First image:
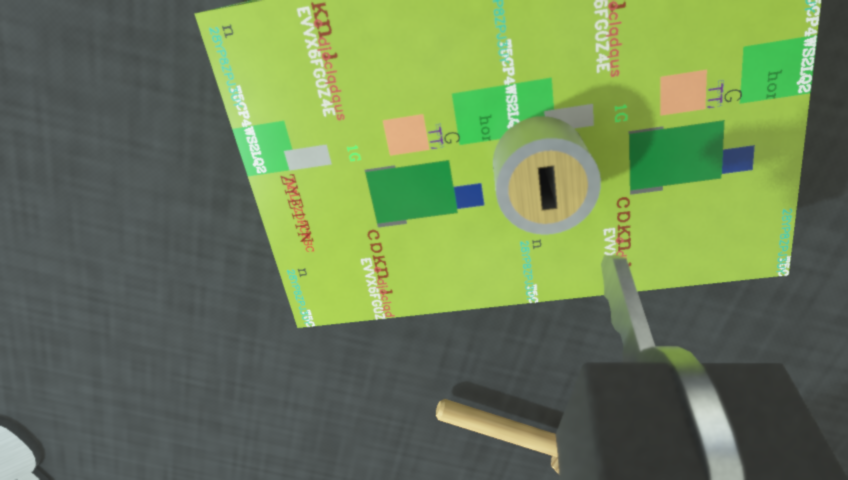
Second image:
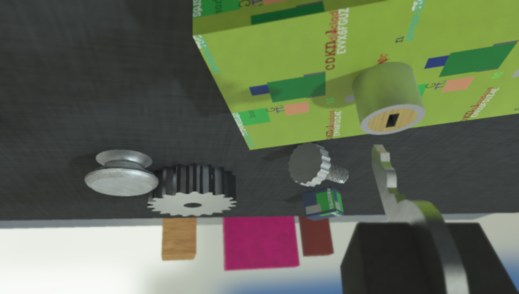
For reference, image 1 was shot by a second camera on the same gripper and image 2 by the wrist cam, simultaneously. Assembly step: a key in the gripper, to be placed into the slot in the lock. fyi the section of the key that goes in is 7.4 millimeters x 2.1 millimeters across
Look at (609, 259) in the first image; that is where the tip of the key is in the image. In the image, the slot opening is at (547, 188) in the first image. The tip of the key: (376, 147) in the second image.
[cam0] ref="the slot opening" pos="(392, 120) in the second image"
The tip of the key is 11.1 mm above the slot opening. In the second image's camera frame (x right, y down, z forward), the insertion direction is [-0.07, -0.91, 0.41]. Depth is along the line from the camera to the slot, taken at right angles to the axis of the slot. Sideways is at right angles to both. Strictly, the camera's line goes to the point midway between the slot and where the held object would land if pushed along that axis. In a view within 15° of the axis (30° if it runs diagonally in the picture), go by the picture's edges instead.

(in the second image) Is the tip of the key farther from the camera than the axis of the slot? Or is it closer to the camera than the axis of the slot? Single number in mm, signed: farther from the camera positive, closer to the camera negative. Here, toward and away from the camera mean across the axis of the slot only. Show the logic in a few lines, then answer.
The second image: tip at (376, 147), slot at (392, 120)
The first image: tip at (609, 259), slot at (547, 188)
Let g be the gap along the axis, d the offset away from the second image's camera, and s the offset to the right in the second image
s ≈ -5.3 mm
In the second image it looks 5.6 mm out along the axis: 0.9 g + 0.43 d + 0.01 s = 5.6
In the first image it looks 13.8 mm out along the axis: 0.39 g - 0.92 d + 0.03 s = 13.8
Solving: g = 11.3 mm, d = -10.4 mm
Final answer: -10.4
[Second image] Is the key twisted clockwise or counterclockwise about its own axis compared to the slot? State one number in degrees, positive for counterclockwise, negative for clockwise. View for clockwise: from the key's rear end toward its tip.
-11
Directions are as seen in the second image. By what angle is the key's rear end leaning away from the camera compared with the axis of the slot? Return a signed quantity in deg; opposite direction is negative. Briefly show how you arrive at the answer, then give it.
If it were straight, the key would be seen about 68° from end-on
It's seen about 49° from end-on
Its rear end leans 68 - 49 = 19° closer to the camera, so its tip points farther from the camera
Final answer: -19
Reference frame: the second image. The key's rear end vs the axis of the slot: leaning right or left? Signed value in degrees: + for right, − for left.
4
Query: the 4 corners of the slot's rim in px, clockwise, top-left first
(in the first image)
(537, 167), (554, 165), (557, 208), (541, 210)
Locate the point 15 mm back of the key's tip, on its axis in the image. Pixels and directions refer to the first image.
(632, 339)
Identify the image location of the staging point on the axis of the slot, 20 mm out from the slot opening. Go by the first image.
(565, 241)
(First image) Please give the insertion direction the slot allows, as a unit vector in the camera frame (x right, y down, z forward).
[0.07, -0.45, 0.89]
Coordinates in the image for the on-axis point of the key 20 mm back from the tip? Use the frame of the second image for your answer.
(398, 216)
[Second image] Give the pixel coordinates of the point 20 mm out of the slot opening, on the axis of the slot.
(409, 188)
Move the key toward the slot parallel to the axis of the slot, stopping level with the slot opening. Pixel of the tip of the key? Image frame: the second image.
(368, 109)
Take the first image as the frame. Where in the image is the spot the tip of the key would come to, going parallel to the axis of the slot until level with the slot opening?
(595, 229)
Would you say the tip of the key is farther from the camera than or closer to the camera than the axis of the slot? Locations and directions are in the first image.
Farther
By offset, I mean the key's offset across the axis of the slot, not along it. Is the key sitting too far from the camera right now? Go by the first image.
Yes
